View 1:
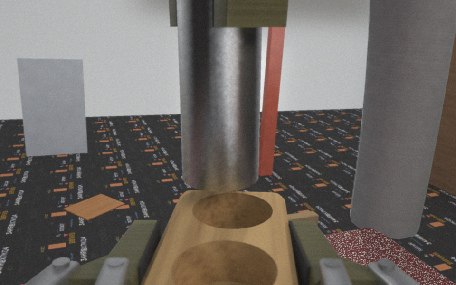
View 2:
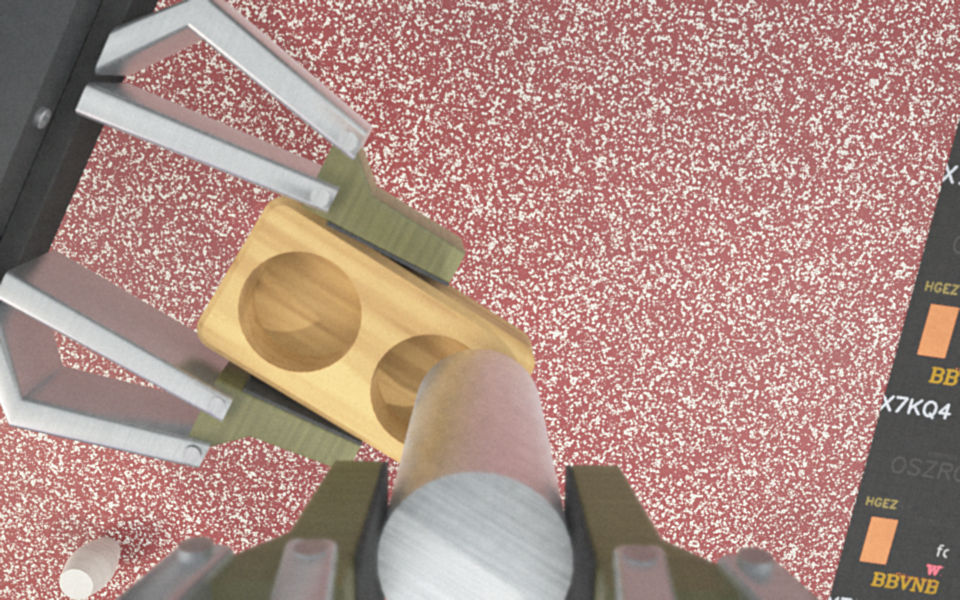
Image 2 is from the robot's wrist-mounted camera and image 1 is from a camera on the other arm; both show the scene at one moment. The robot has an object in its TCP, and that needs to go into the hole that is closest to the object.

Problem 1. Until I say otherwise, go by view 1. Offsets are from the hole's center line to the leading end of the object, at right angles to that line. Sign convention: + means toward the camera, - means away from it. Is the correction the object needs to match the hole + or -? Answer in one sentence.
The correction is +.
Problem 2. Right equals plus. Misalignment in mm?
-5 mm
